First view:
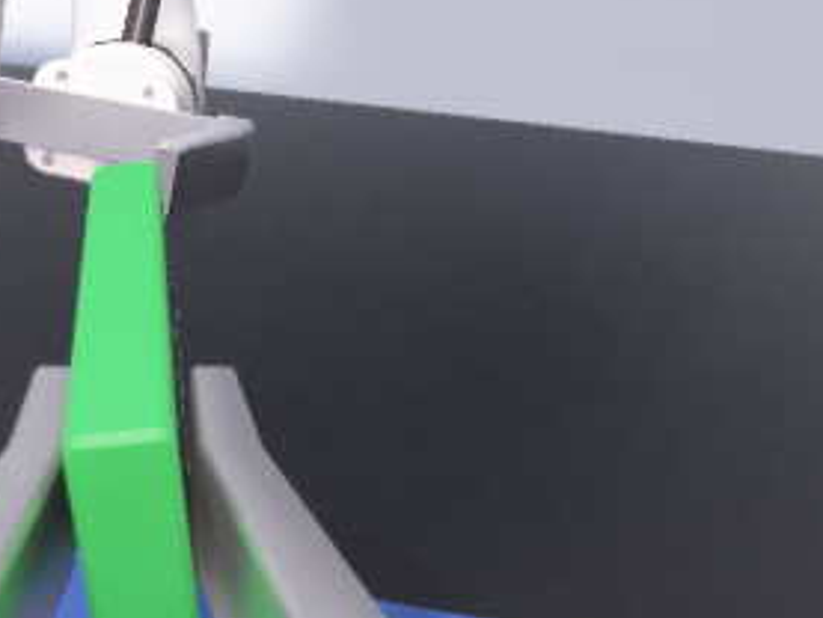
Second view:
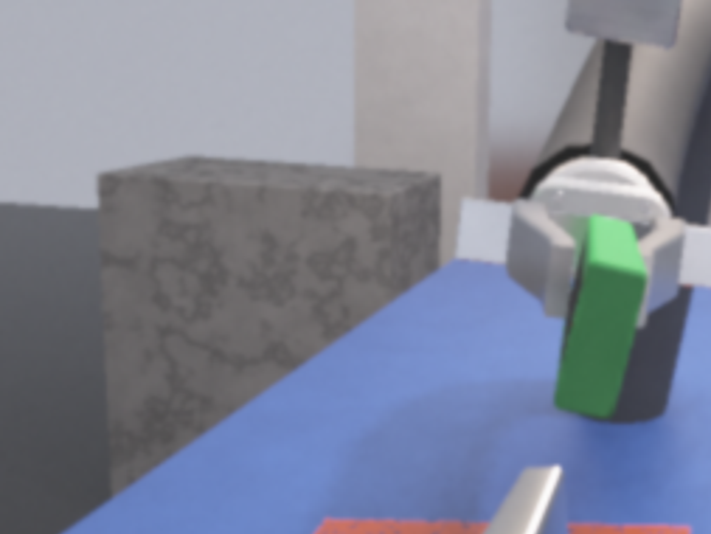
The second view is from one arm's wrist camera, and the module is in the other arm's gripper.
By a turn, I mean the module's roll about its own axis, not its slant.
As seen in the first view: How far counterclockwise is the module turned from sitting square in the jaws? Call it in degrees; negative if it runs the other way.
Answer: 7
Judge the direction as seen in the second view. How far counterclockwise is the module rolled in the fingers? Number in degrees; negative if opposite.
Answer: -7
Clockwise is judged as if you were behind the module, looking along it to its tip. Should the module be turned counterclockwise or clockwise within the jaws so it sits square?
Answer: clockwise
